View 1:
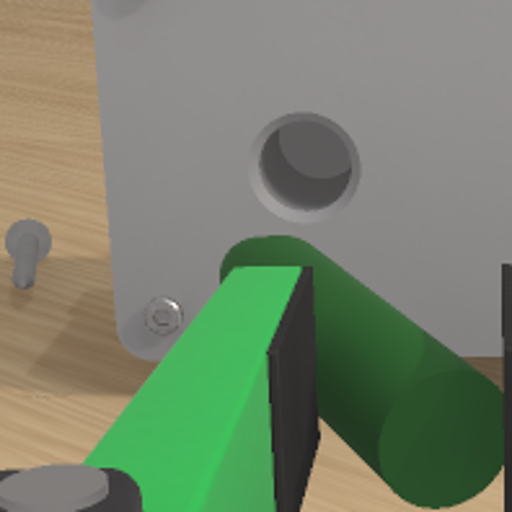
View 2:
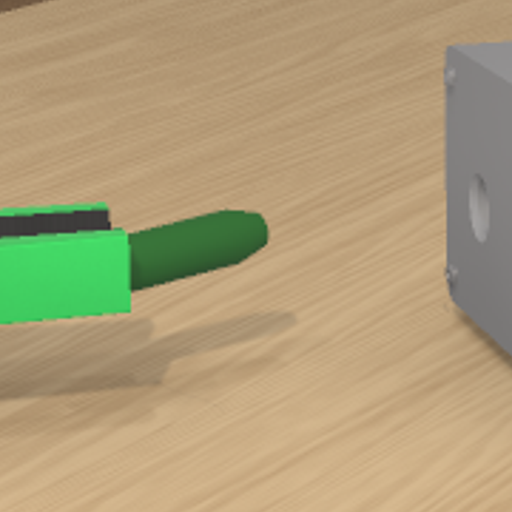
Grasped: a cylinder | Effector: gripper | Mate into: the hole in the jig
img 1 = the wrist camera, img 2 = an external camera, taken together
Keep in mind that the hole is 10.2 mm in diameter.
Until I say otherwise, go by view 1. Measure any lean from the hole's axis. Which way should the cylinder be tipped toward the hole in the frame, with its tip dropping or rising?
dropping

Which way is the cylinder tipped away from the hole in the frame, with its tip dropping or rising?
rising

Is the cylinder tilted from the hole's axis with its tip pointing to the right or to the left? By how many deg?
25° left

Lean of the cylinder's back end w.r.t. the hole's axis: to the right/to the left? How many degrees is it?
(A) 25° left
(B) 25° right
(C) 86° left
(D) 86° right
B

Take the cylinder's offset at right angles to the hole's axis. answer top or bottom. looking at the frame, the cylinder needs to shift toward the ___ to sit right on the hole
top

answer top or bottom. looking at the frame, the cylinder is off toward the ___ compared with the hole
bottom
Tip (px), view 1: [255, 272]
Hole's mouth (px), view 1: [304, 168]
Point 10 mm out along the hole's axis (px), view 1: [293, 187]
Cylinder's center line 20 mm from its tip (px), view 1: [335, 342]
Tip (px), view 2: [257, 230]
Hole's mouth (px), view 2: [479, 207]
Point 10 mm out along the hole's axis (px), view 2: [424, 211]
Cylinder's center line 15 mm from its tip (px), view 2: [187, 248]
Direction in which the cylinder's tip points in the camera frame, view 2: [0.77, -0.17, 0.61]
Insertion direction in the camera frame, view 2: [0.97, -0.06, 0.24]
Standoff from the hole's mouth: 40 mm
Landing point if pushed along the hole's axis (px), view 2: [479, 213]
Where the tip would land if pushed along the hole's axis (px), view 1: [305, 177]

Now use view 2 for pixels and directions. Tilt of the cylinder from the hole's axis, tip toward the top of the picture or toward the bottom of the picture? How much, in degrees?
8° up

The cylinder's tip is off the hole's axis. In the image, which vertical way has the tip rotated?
Up
